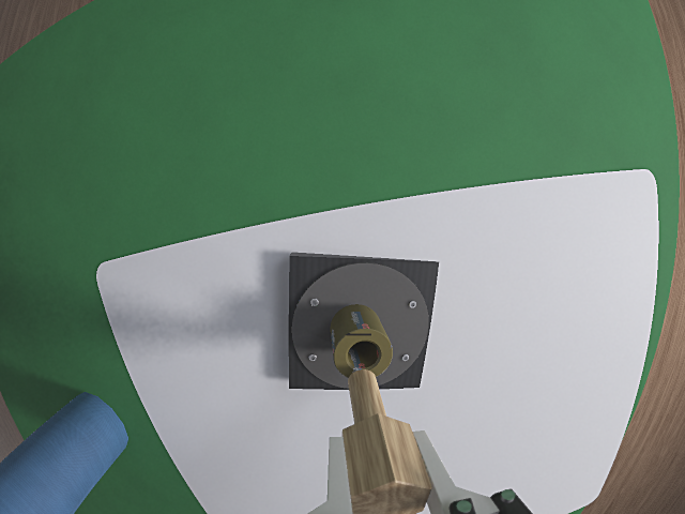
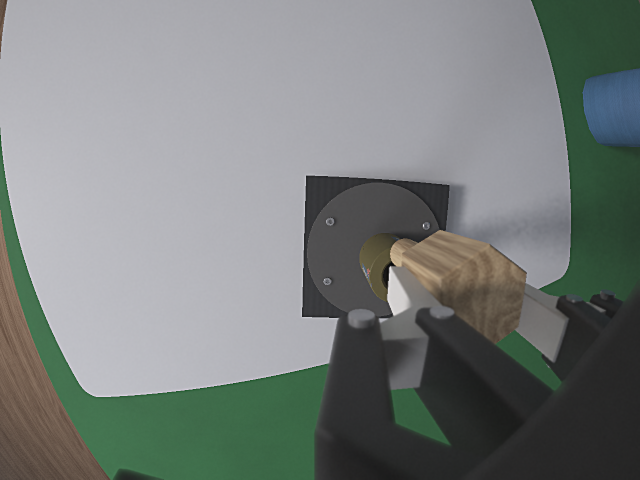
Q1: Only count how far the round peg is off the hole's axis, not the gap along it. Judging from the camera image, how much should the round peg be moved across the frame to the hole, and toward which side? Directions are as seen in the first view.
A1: 3.9 mm toward the right
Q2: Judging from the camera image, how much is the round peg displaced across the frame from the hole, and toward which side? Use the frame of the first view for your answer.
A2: 3.9 mm toward the left
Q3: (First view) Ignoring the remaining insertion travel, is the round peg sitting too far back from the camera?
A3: Yes.
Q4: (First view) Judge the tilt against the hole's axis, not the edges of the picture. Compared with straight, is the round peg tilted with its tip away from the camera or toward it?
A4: It's tilted with its tip toward the camera.
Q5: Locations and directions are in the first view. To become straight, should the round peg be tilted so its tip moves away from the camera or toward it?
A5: It should be tilted so its tip moves away from the camera.
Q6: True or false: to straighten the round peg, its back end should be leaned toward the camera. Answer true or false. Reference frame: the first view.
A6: true
